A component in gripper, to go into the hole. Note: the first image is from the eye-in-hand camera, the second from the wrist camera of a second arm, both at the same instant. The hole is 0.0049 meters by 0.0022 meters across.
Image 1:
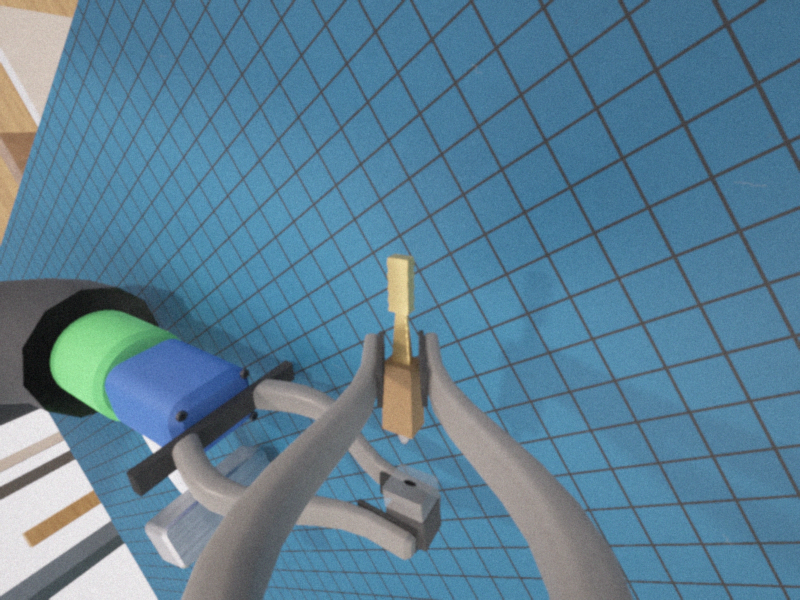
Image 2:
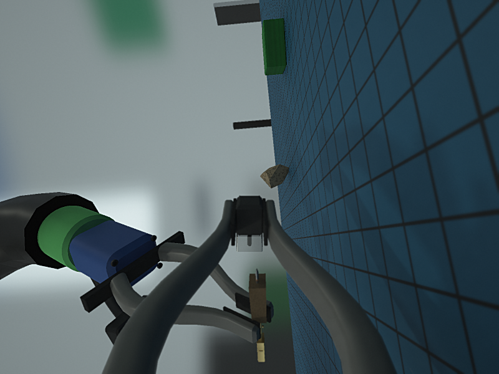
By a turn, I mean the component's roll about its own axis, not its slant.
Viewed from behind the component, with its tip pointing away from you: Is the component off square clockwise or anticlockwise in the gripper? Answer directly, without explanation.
clockwise
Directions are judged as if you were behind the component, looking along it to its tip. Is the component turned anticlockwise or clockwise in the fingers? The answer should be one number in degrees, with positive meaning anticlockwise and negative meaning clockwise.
-29.3
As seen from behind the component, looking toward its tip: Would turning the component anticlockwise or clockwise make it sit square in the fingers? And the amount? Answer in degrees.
anticlockwise, 29.3°
